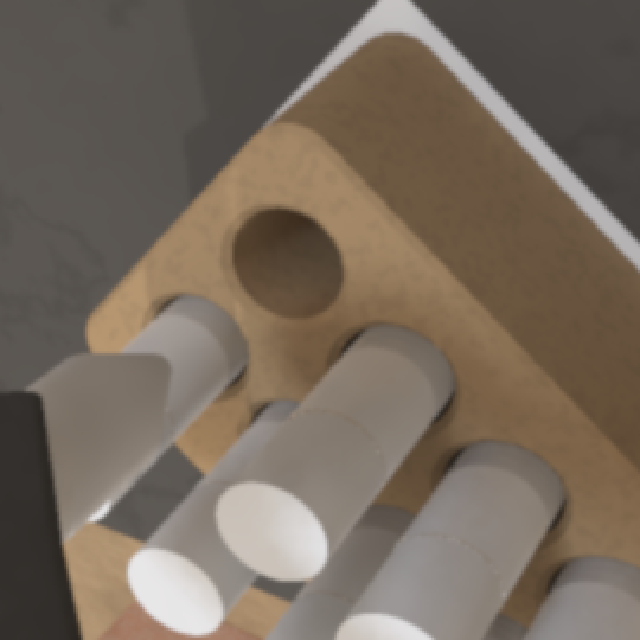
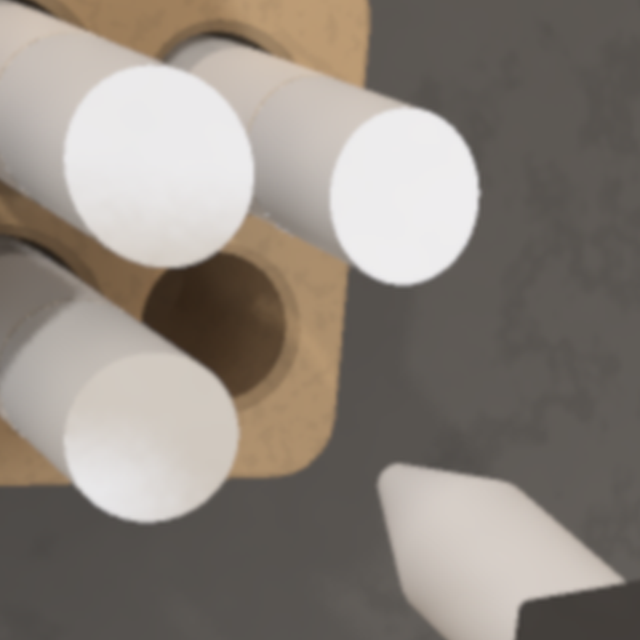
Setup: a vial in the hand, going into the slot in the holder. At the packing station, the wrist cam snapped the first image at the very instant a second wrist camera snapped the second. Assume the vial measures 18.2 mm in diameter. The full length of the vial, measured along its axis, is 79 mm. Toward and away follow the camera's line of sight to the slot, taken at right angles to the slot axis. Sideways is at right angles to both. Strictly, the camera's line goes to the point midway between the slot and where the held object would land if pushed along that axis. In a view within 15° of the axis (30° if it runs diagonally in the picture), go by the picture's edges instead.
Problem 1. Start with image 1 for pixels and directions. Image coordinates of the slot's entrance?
(282, 269)

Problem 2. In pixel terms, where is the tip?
(157, 368)

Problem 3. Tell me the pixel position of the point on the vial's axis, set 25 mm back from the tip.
(70, 442)

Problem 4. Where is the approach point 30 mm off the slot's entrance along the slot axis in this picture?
(192, 358)

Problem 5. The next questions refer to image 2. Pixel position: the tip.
(394, 481)

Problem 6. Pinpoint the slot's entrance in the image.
(220, 331)

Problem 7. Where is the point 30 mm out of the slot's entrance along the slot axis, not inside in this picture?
(326, 400)

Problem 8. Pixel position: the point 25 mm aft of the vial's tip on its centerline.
(511, 590)

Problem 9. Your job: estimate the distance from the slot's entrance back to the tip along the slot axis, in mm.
43 mm

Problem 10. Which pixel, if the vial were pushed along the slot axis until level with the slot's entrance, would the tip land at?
(238, 374)

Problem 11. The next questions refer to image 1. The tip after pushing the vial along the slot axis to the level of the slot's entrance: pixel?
(292, 236)

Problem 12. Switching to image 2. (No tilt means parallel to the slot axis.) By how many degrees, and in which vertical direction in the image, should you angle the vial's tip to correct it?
9° down

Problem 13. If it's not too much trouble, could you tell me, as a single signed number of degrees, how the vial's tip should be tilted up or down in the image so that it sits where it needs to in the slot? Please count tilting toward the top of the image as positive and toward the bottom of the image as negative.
-9°

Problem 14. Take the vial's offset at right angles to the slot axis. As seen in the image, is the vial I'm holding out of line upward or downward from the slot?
downward

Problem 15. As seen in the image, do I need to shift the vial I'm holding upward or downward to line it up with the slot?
upward

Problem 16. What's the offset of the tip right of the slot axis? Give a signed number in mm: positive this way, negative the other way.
+1

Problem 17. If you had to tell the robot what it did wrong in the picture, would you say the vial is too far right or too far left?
I'd say it's too far right.

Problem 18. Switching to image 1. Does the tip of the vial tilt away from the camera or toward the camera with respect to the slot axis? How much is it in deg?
Away, 9 degrees

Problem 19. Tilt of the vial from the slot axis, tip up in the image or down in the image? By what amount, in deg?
Down, 2 degrees

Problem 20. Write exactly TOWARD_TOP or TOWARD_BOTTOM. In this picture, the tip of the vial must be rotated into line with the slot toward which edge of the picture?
TOWARD_TOP
